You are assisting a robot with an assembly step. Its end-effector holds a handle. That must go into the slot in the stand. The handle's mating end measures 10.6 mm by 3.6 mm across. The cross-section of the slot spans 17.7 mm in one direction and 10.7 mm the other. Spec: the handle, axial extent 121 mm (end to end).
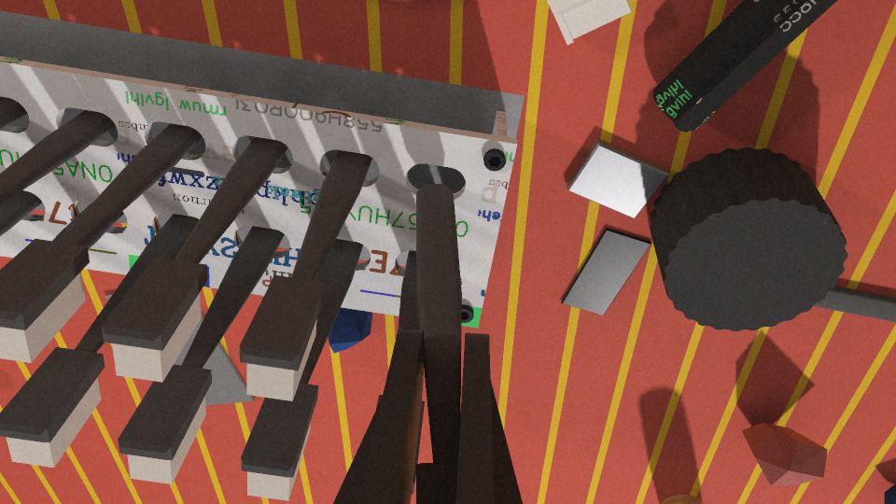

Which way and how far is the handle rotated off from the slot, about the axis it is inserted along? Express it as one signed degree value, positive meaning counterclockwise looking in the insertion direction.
+7°
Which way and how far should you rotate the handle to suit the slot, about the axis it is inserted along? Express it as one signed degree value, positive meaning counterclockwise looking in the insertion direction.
-7°
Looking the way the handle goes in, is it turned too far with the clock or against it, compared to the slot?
Against it
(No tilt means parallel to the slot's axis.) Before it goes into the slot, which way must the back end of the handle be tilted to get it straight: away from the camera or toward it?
The back end must be tilted 5° toward the camera.
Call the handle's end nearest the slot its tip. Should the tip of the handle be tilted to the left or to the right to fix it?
The tip should be tilted to the right.
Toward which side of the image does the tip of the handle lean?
Left
